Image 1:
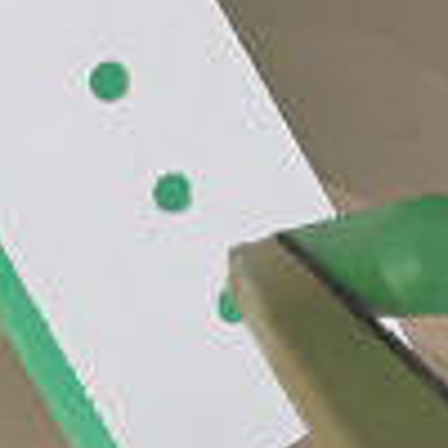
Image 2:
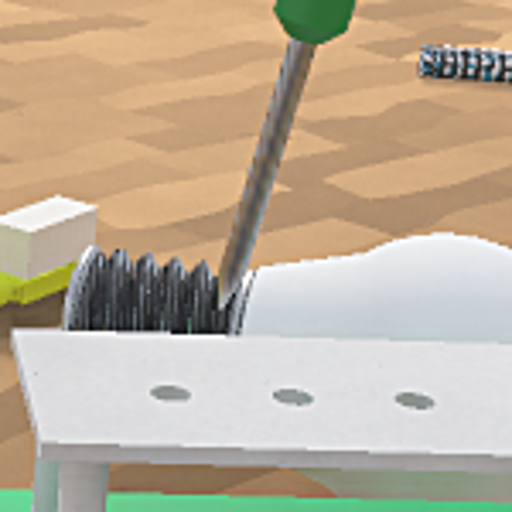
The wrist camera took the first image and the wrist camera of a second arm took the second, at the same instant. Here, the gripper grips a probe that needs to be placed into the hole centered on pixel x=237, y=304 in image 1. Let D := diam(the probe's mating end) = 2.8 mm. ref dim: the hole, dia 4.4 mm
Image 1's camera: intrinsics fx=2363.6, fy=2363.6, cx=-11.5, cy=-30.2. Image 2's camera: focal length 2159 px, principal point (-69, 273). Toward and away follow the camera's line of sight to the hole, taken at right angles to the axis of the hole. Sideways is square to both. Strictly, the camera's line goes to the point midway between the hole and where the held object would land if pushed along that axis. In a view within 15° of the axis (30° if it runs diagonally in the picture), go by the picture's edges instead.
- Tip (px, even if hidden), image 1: (230, 284)
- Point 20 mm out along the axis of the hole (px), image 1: (290, 336)
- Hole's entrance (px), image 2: (171, 393)
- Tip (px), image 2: (220, 308)
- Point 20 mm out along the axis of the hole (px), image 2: (189, 214)
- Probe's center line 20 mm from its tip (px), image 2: (276, 130)
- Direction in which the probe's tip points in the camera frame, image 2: [-0.24, 0.92, 0.32]
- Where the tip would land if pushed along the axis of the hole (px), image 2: (211, 391)
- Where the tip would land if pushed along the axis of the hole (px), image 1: (208, 270)
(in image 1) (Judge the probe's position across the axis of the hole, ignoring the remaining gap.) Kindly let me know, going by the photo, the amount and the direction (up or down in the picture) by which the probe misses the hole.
Up, 1.4 mm
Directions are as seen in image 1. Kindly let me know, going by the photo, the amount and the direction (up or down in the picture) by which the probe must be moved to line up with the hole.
Down, 1.4 mm
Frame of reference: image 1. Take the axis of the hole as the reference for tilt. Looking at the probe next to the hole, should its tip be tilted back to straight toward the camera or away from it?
Its tip should be tilted back toward the camera.
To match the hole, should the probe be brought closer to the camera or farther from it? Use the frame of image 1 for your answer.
Farther
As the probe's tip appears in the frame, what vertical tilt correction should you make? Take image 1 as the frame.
Tip tilted up
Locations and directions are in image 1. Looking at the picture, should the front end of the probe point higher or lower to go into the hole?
higher
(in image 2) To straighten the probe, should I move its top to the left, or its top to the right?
Top to the left
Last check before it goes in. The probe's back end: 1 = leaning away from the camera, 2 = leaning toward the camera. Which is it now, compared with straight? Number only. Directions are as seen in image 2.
1
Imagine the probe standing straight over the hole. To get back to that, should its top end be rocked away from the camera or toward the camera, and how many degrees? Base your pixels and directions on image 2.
Toward the camera, 2 degrees.
